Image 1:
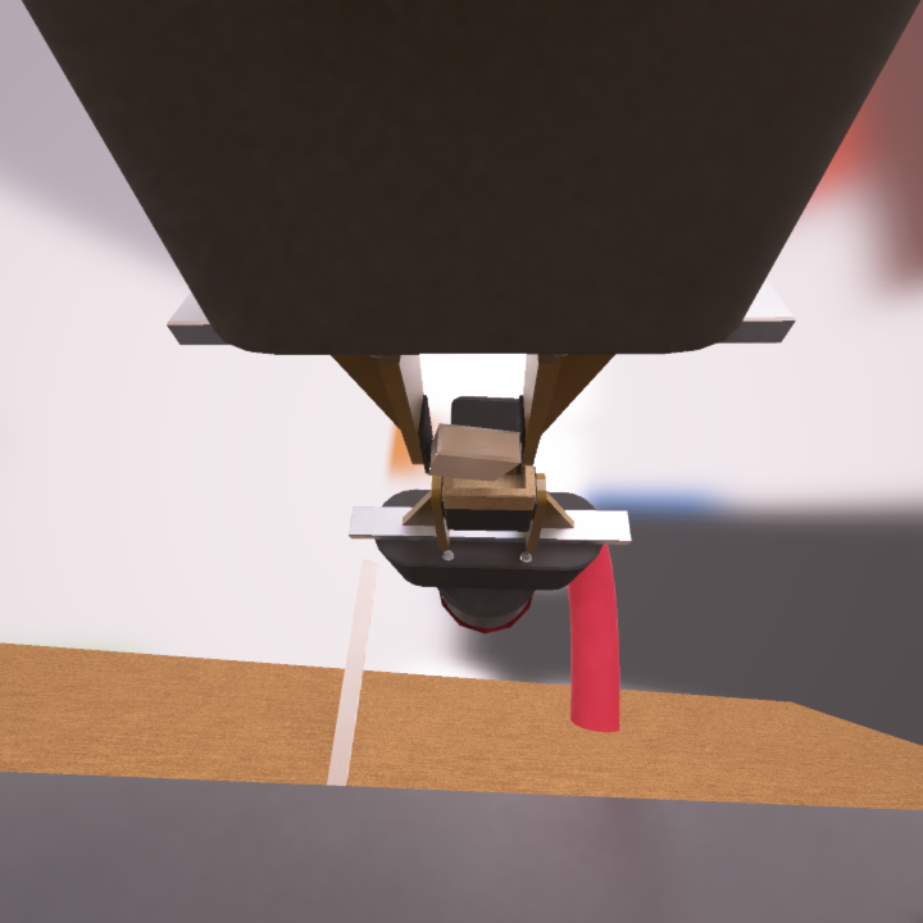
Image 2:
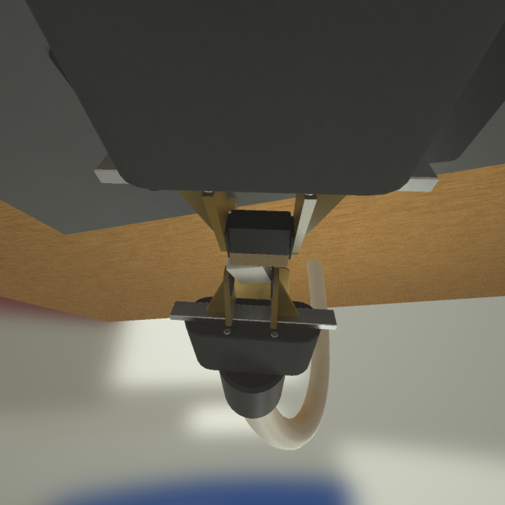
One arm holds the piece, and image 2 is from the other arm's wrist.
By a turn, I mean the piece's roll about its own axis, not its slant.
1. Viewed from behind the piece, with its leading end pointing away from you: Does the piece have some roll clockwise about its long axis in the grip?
yes

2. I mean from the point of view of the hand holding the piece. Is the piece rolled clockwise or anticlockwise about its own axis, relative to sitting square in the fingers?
clockwise

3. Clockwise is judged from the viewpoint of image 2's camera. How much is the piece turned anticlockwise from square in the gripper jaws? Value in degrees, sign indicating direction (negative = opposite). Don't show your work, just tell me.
+3
